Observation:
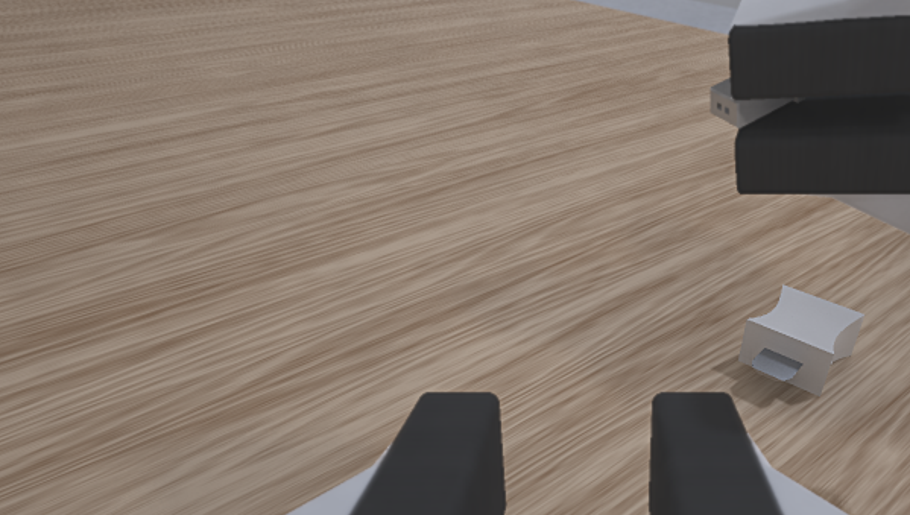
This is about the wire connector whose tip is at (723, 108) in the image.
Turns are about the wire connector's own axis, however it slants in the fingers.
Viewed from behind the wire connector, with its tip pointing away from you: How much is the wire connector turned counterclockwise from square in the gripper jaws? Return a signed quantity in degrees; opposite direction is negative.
4.3
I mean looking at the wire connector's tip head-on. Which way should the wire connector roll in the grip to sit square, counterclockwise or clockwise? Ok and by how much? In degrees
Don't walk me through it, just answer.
4.3° counterclockwise
